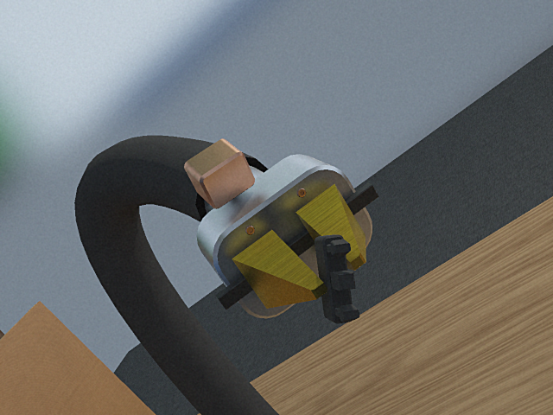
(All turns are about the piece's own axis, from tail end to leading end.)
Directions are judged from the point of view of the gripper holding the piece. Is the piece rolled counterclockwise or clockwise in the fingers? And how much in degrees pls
Counterclockwise, 29°

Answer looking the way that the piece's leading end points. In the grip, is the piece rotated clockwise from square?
No

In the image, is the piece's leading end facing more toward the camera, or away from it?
Toward
